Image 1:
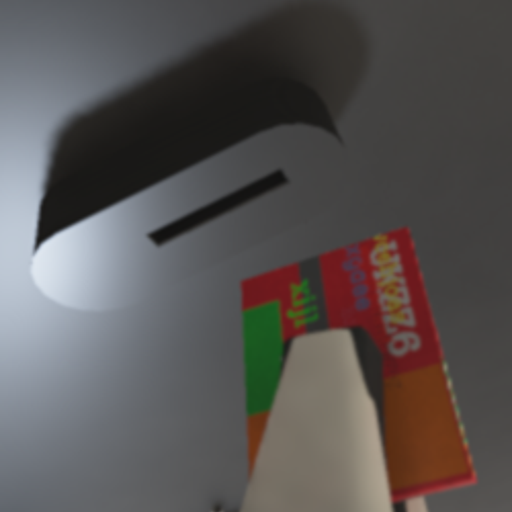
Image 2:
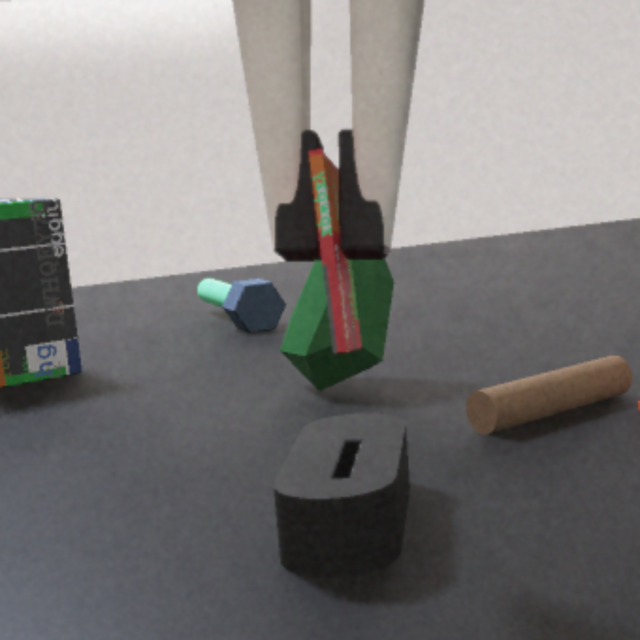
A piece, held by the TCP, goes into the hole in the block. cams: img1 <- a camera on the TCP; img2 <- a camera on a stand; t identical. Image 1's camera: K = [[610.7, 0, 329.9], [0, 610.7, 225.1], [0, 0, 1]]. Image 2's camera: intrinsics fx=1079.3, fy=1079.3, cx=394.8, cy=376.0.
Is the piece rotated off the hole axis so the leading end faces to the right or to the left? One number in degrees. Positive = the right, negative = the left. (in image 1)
+8

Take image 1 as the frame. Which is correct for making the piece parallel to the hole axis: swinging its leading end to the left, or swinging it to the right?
left

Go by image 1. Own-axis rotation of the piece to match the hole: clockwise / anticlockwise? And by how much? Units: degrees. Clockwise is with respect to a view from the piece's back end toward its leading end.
0°

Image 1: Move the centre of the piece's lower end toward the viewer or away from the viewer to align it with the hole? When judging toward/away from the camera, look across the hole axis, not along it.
away

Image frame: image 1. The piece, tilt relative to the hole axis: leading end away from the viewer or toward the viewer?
toward
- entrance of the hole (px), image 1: (218, 208)
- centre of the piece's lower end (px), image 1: (324, 257)
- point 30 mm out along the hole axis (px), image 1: (246, 356)
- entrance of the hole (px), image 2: (346, 457)
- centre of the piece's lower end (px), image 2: (348, 351)
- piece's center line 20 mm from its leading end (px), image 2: (334, 232)
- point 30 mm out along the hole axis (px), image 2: (334, 298)
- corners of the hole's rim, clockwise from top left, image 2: (345, 440), (361, 439), (348, 477), (330, 478)
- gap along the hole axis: 23 mm
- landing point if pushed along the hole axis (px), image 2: (358, 481)
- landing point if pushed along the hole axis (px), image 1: (289, 155)

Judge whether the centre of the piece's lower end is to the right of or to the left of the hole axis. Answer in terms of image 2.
right

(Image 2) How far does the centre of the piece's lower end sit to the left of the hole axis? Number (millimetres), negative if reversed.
-2

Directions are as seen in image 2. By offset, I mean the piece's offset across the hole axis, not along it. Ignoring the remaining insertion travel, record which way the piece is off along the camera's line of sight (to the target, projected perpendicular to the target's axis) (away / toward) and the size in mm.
Toward, 15 mm

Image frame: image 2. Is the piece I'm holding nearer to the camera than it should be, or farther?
It's nearer than it should be.

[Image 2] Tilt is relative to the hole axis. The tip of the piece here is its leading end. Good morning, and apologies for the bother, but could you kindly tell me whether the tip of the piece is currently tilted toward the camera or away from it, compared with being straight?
Toward
